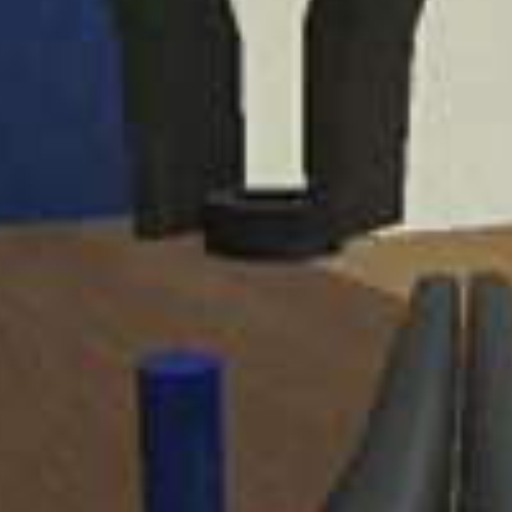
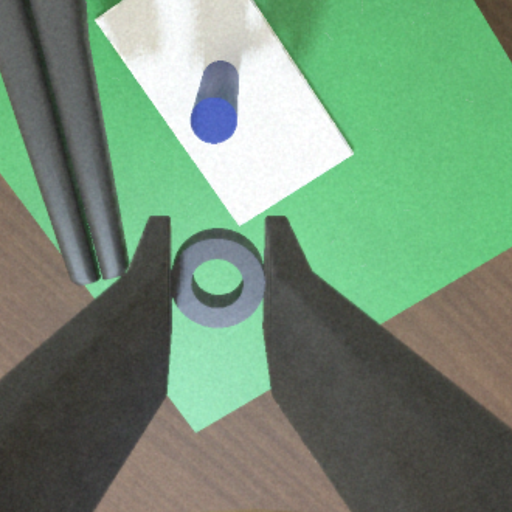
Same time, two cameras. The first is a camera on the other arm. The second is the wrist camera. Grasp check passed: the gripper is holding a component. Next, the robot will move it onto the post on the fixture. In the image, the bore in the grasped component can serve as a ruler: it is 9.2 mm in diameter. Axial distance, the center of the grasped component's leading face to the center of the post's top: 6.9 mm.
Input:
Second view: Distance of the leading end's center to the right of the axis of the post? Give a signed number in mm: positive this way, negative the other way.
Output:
3.8
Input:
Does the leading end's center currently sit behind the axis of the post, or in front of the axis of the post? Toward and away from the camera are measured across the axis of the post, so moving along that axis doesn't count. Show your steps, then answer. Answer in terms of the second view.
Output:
The second view: leading end at (218, 271), post at (213, 120)
The first view: leading end at (273, 249), post at (178, 362)
Let g be the gap along the axis, d the offset away from the second view's camera, and s the offset to the right in the second view
s ≈ 3.8 mm
In the second view it looks 27.0 mm out along the axis: 0.2 g + 0.98 d - 0.05 s = 27.0
In the first view it looks 12.9 mm out along the axis: 0.97 g + 0.22 d + 0.14 s = 12.9
Solving: g = 6.8 mm, d = 26.4 mm
=> behind
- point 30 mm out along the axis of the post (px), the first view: (173, 59)
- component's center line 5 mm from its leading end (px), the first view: (273, 207)
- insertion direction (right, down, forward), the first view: [-0.01, 0.99, 0.15]
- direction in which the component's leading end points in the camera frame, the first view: [-0.01, 0.99, 0.15]
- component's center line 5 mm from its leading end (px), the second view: (217, 281)
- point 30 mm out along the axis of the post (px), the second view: (207, 161)
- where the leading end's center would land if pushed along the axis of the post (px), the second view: (219, 258)
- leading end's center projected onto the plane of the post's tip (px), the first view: (274, 307)
